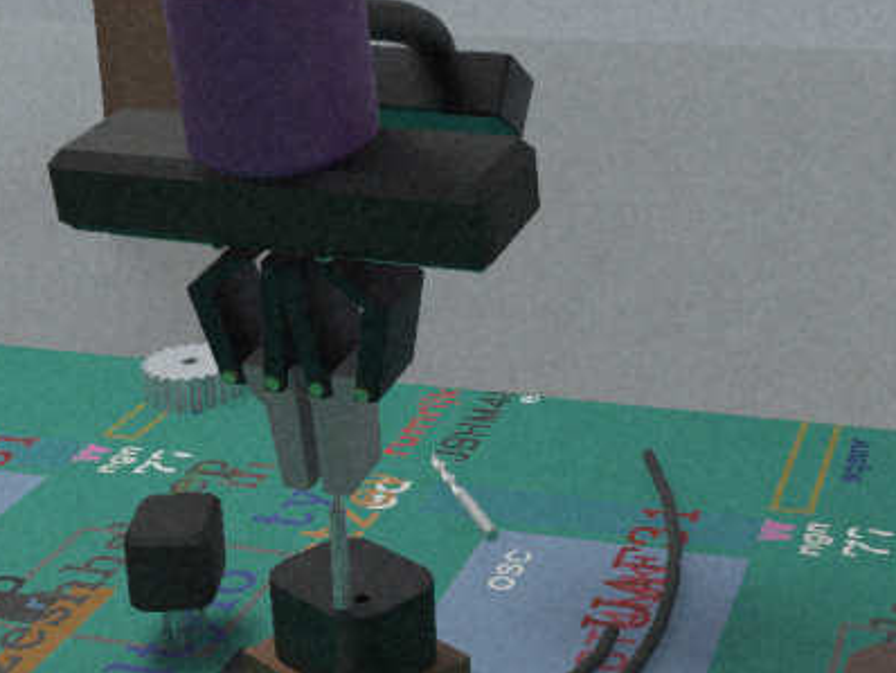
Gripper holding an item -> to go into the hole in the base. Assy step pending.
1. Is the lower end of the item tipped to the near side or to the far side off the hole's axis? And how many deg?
3 degrees to the near side
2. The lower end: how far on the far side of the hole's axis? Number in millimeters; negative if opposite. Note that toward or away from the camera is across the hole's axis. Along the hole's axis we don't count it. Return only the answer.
-5.2
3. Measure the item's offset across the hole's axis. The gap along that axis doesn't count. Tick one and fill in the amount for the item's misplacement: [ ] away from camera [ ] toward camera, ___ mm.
Toward camera, 5.2 mm
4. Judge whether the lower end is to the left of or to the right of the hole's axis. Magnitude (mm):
6.1 mm left
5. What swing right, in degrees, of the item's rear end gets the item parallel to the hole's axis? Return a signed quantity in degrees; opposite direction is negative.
0
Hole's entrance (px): x=361, y=598
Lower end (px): x=343, y=607
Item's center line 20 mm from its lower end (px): x=339, y=549
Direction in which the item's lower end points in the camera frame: [0.03, 0.98, 0.22]
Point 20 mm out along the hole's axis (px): x=358, y=542
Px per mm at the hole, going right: 3.1
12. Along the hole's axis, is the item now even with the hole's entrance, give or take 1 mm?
Yes
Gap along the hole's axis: 0.3 mm
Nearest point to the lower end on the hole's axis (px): x=361, y=597
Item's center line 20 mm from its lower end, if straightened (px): x=339, y=551
